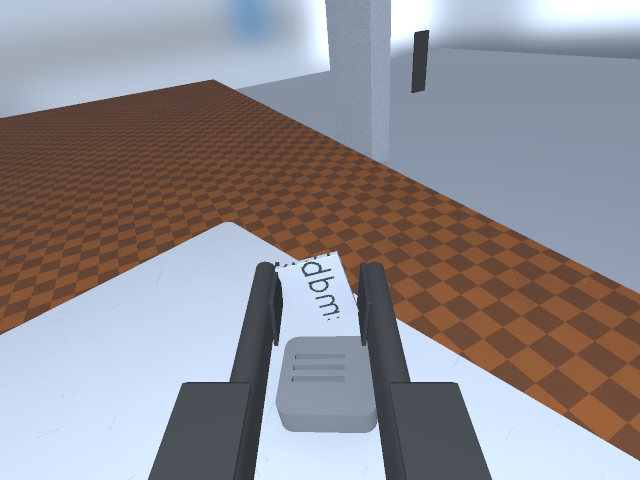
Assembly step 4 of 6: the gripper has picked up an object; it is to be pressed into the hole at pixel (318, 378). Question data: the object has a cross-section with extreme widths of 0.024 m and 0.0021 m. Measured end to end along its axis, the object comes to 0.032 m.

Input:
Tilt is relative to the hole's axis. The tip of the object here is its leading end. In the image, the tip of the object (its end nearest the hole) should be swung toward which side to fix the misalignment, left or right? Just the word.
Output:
left
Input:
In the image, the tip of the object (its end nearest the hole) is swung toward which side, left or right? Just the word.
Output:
right
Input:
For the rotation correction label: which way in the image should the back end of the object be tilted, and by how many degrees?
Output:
Right, 12°
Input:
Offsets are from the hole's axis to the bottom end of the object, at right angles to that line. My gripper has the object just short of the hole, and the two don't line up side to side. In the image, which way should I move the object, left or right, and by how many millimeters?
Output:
Left, 9 mm
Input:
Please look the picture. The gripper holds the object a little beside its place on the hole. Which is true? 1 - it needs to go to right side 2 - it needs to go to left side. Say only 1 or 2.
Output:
2
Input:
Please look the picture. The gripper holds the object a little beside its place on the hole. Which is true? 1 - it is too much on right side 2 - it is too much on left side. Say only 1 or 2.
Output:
1
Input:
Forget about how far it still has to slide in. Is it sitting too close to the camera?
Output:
No
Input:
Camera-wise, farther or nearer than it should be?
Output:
Farther
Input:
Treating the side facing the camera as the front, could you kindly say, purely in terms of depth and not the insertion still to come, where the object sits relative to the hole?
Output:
Behind it
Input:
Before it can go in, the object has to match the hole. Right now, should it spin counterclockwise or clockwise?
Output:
clockwise
